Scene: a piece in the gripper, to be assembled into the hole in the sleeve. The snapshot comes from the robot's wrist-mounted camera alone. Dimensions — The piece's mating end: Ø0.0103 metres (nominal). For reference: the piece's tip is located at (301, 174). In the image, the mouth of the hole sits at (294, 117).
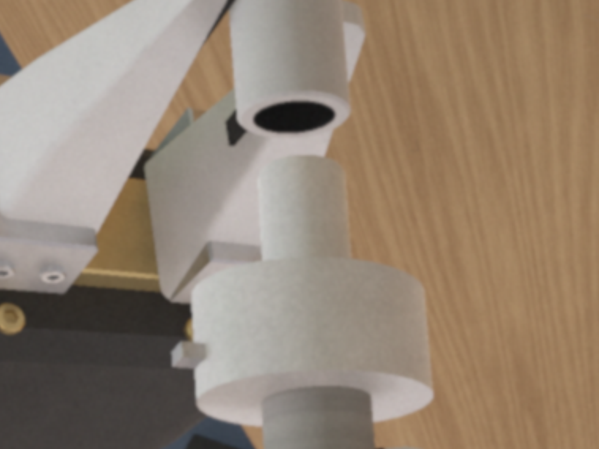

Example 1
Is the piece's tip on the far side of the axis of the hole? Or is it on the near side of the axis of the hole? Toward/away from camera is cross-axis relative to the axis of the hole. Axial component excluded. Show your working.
Leading end at (301, 174), hole at (294, 117)
Gap along the axis ≈ 10.8 mm
Pushed straight in, it lands at (294, 85)
Its miss has a component of 32.4 px to the near side
Scale that way ≈ 3.35 px/mm
Offset = 32.4 / 3.35 = 9.7 mm
=> near side

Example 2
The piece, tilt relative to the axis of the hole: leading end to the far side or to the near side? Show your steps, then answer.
If it were straight, the piece would be seen about 70° from end-on
It's seen about 64° from end-on
Its back end leans 70 - 64 = 6° to the near side, so its leading end points to the far side
=> far side

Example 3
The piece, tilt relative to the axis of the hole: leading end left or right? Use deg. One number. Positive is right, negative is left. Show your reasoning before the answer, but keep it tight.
Leading end at (301, 174)
30 mm back along its center line: (317, 421)
If it were straight, that would be at (321, 427)
The difference has a component of 3.3 px left
At about 8.77 px/mm, that's 3.3 / 8.77 = 0.4 mm
Its back end leans asin(0.4 / 30) = 1° that way, so its leading end points right
=> 1
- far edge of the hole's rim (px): (295, 133)
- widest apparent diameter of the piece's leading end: 83 px
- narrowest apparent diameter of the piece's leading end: 38 px
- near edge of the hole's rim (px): (292, 100)
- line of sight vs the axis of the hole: 68 deg
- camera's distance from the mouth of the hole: 15.9 cm
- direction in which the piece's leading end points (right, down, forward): [-0.07, -0.98, 0.19]
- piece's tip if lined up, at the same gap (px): (300, 201)
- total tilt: 7 deg
